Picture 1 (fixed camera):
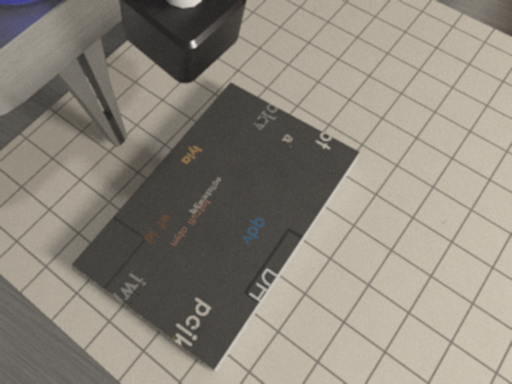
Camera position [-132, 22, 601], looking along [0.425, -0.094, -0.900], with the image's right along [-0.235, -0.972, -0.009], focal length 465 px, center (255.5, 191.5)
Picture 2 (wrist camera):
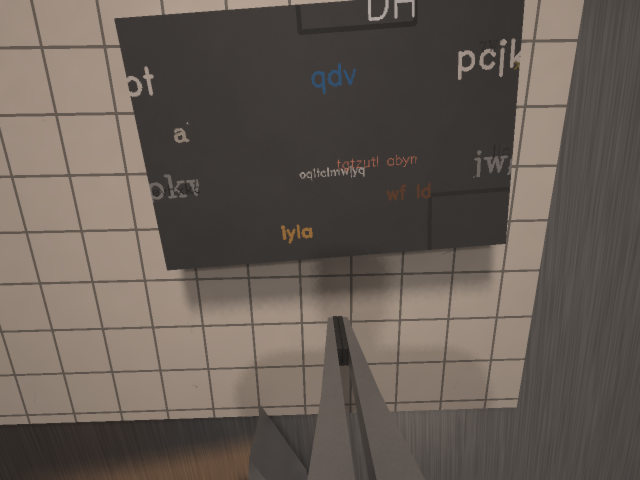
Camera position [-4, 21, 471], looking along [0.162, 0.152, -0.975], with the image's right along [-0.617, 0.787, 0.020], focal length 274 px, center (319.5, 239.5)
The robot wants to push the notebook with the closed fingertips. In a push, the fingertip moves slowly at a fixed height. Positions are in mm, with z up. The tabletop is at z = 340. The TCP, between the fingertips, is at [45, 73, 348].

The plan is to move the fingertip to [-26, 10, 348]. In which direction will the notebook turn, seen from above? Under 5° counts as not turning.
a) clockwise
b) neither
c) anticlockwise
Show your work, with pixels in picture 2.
The push goes from [337, 323] to [326, 117].
In picture 2, it goes mostly up.
The center of mass is at [328, 144].
The push's line passes through the center of mass.
Pushing up, through the center of mass, slides it with almost no turn.
Answer: b

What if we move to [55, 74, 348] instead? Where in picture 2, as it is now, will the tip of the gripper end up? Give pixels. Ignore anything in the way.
[325, 339]

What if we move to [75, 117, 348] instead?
[366, 409]
